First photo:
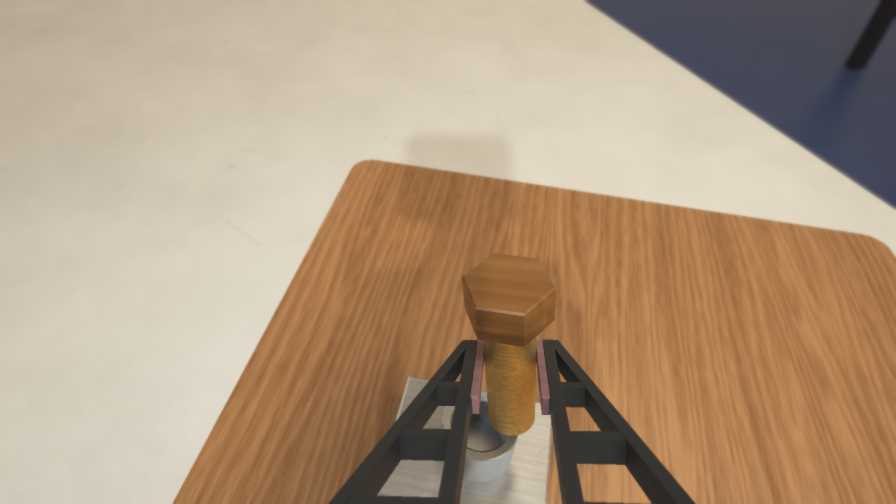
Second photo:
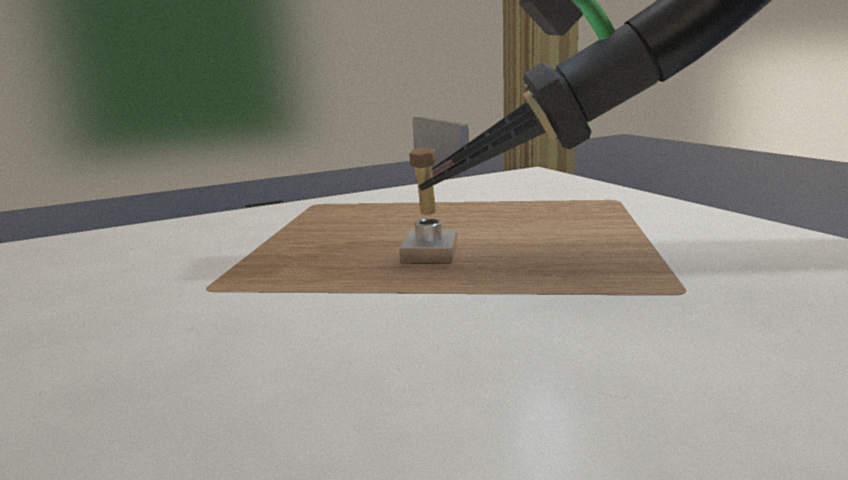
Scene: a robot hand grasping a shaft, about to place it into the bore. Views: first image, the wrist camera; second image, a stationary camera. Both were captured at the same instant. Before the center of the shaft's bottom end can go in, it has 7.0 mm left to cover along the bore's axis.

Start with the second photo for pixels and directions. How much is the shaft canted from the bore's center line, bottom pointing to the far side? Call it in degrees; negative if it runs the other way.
8
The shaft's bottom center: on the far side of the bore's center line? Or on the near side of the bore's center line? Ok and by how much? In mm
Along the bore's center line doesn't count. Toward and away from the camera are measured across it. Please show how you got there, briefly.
The second photo: bottom at (428, 211), bore at (428, 221)
The first photo: bottom at (511, 415), bore at (480, 423)
Let g be the gap along the axis, d the offset away from the second photo's camera, and s the offset to the right in the second photo
s ≈ 0.4 mm
In the second photo it looks 9.1 mm out along the axis: 0.96 g + 0.26 d = 9.1
In the first photo it looks 8.9 mm across the axis (right is positive): 0.99 d + 0.16 s = 8.9
Solving: g = 7.1 mm, d = 8.9 mm
So: 8.9 mm to the far side
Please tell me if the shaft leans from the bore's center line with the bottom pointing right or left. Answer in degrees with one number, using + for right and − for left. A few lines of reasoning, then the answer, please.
Bottom at (428, 211)
50 mm back along its center line: (422, 158)
If it were straight, that would be at (425, 156)
The difference has a component of 3.1 px left
At about 1.14 px/mm, that's 3.1 / 1.14 = 2.7 mm
Its tail end leans asin(2.7 / 50) = 3° that way, so its bottom points right
So: 3
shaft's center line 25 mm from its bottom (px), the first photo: (510, 364)
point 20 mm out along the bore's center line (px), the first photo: (486, 388)
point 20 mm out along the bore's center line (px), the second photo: (427, 200)
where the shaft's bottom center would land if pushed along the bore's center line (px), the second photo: (428, 219)
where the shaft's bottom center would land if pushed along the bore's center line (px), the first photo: (508, 426)
